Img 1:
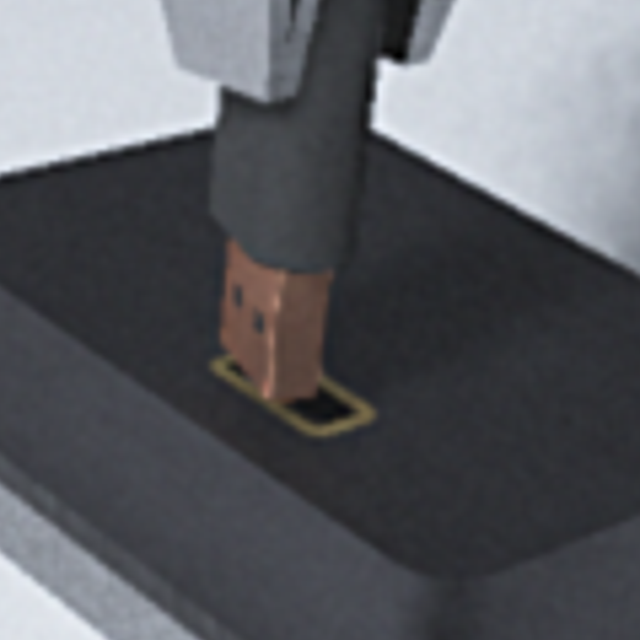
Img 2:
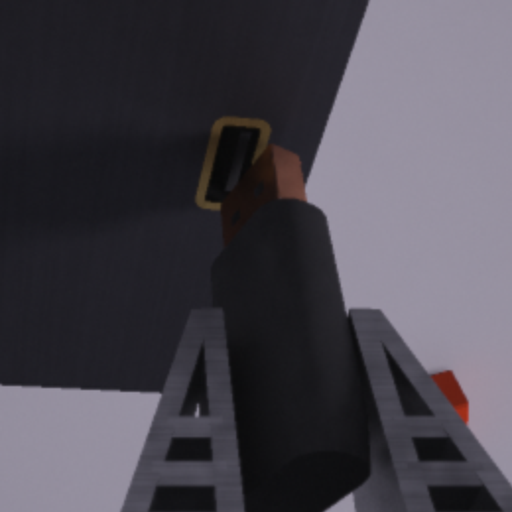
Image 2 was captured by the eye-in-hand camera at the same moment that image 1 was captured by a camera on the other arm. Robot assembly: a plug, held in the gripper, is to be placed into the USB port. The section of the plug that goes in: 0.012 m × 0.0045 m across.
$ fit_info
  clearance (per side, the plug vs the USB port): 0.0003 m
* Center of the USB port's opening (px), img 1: (292, 389)
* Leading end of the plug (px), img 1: (267, 369)
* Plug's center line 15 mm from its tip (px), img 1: (284, 201)
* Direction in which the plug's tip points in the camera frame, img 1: [-0.12, 0.90, 0.41]
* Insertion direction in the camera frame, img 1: [-0.12, 0.87, 0.47]
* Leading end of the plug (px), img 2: (258, 180)
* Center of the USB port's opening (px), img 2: (231, 165)
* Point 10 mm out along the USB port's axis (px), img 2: (241, 215)
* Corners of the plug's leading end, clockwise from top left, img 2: (270, 141), (299, 154), (247, 216), (219, 204)
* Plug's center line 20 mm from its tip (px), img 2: (273, 294)
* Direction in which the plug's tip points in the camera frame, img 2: [0.00, -0.73, 0.69]
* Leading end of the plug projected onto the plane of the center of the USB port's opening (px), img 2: (255, 167)
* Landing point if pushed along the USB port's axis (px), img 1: (264, 399)
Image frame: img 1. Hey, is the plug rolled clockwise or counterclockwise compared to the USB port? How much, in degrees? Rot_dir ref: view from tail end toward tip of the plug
20° clockwise
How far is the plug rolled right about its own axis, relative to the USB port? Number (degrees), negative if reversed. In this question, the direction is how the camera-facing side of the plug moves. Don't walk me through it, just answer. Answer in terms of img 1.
-20
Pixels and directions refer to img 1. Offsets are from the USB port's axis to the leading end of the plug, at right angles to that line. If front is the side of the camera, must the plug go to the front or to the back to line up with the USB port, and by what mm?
To the back, 2.2 mm.
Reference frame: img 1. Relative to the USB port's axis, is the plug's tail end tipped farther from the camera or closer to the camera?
Farther
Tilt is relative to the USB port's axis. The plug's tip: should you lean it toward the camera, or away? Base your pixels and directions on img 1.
away
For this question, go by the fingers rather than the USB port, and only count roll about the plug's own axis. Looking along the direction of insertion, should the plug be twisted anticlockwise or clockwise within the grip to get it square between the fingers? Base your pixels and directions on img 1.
anticlockwise
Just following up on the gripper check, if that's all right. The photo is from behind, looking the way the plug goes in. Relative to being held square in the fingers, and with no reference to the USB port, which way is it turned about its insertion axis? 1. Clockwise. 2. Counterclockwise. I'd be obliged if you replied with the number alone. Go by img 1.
1
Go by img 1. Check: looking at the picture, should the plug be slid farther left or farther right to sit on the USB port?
Farther right
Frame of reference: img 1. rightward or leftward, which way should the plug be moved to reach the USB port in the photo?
rightward
